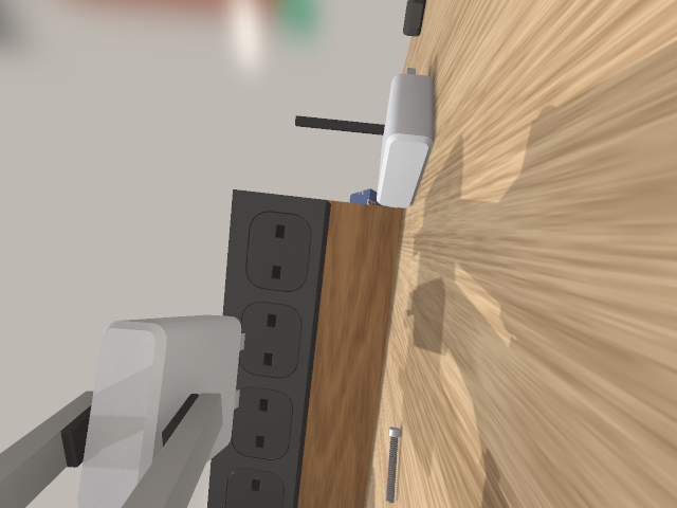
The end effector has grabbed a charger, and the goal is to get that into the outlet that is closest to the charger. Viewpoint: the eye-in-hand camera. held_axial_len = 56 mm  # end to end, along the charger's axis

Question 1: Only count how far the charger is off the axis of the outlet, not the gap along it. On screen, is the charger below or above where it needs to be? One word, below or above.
above
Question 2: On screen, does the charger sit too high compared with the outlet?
Yes
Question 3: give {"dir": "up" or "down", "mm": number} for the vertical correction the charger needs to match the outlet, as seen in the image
{"dir": "down", "mm": 4.3}
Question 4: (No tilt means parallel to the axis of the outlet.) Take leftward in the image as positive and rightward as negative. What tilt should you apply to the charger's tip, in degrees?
6°
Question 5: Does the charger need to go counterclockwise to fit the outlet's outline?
No
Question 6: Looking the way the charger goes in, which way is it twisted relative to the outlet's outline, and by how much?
Counterclockwise, 5°
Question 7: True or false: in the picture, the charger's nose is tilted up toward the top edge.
False
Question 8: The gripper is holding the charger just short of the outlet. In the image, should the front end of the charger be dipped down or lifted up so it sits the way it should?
up
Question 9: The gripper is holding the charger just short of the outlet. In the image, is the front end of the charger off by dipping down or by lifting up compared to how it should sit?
down
